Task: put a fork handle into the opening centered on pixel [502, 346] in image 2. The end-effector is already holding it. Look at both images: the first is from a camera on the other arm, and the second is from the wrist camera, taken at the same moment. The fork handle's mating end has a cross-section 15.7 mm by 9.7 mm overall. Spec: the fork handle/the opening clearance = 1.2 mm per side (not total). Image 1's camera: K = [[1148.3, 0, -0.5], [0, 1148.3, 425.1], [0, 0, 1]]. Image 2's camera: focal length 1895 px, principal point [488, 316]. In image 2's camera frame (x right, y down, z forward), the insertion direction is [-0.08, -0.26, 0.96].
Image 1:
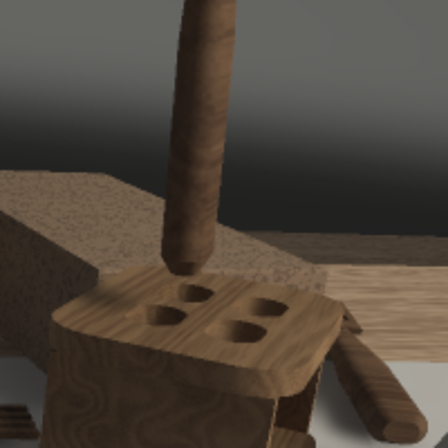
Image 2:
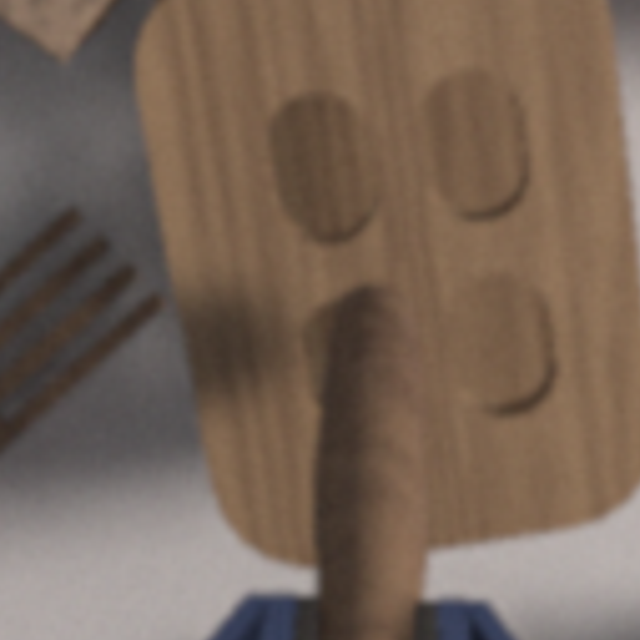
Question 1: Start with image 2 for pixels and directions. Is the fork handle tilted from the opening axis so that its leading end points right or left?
Right
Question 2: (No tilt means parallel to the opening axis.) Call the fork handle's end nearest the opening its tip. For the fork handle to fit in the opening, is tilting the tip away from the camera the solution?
Yes
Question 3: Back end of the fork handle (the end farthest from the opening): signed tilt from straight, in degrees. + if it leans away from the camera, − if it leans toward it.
3°
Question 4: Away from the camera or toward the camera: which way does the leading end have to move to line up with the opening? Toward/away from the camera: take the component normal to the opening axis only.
Away
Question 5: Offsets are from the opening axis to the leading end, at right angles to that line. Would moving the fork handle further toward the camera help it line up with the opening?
No
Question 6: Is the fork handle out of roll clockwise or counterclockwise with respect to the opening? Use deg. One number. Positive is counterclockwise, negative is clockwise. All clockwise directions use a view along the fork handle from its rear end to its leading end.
-1
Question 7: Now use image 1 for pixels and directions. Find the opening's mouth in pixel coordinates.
[236, 330]
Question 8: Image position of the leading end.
[185, 270]
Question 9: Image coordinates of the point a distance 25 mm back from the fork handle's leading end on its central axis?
[196, 155]
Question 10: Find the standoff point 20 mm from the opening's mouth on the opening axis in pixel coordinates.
[252, 238]
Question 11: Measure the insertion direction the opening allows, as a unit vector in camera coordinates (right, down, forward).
[-0.09, 0.93, 0.37]
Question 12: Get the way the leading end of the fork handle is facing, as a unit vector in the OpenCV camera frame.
[-0.03, 0.92, 0.40]
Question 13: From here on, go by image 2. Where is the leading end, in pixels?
[377, 338]
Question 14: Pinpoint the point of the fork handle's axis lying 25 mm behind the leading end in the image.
[374, 420]
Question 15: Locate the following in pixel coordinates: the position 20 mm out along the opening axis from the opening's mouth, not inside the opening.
[518, 396]
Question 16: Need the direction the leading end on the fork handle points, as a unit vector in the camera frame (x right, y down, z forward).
[-0.04, -0.32, 0.95]
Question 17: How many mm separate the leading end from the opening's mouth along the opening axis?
9 mm
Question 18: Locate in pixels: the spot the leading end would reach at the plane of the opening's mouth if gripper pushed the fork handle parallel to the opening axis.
[375, 316]
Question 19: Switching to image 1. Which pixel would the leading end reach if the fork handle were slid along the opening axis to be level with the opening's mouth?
[179, 312]
